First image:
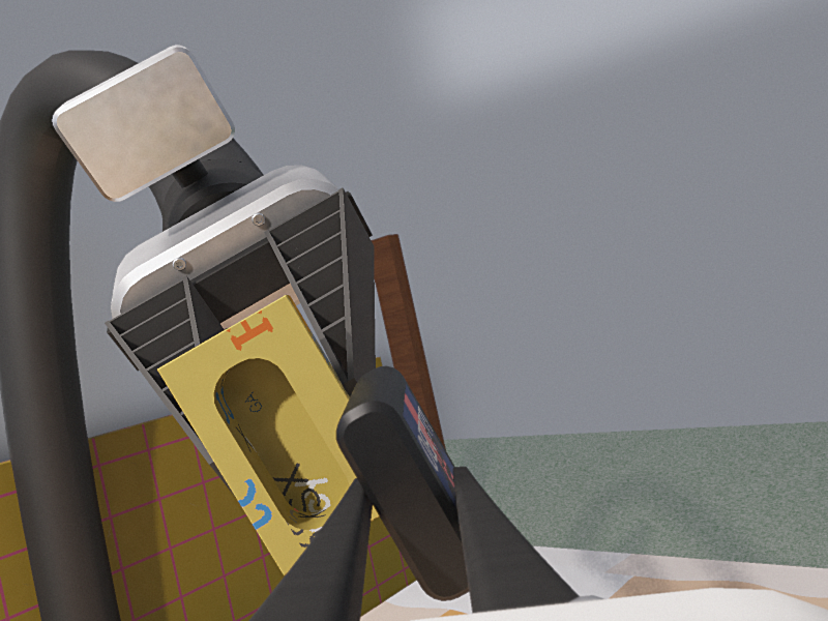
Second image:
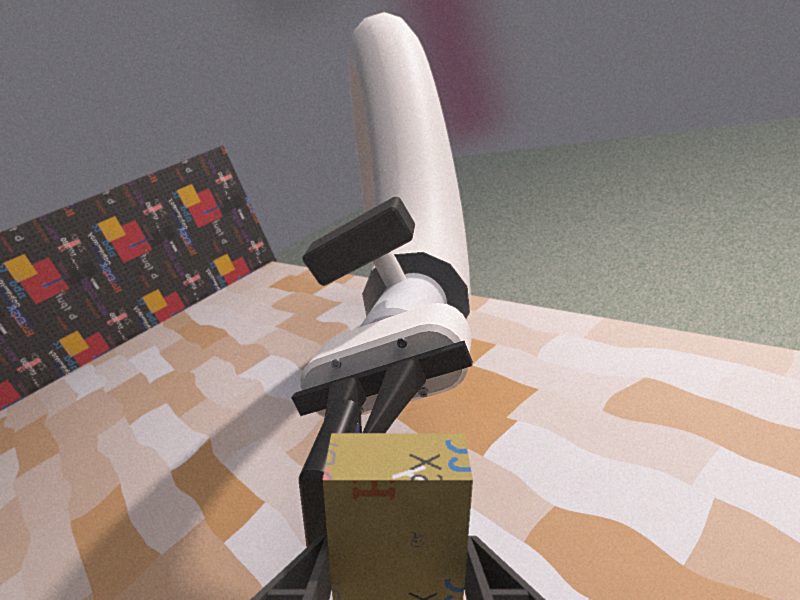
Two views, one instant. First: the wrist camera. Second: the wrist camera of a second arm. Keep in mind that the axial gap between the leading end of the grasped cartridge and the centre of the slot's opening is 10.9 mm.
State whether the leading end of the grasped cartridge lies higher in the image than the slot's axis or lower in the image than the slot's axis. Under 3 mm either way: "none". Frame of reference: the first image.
none

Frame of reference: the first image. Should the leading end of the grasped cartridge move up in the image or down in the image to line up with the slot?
down

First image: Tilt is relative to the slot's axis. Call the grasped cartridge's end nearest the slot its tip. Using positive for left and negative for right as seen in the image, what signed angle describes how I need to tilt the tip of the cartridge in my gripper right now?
7°

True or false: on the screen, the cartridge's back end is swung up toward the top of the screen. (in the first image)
False

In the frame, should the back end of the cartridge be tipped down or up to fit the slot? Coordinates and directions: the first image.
up

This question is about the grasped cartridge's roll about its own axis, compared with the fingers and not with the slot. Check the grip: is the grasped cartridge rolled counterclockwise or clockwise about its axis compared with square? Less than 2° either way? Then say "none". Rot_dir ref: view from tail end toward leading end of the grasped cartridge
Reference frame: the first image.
counterclockwise

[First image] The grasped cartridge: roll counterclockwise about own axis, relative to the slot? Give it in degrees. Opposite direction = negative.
-1

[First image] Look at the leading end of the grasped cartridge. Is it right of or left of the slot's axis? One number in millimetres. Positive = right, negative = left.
28

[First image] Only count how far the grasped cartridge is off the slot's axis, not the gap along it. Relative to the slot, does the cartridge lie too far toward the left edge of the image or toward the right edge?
It lies too far toward the right edge.
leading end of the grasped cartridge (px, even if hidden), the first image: [412, 442]
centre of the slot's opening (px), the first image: [282, 444]
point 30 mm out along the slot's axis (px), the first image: [271, 475]
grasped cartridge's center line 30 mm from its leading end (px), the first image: [410, 488]
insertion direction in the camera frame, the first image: [-0.12, -0.01, 0.99]
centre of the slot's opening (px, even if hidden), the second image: [403, 518]
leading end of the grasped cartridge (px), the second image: [318, 520]
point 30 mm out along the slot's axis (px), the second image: [402, 444]
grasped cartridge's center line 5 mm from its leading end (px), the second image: [323, 507]
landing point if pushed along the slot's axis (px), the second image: [313, 551]
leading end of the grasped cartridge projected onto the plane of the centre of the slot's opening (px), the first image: [406, 433]
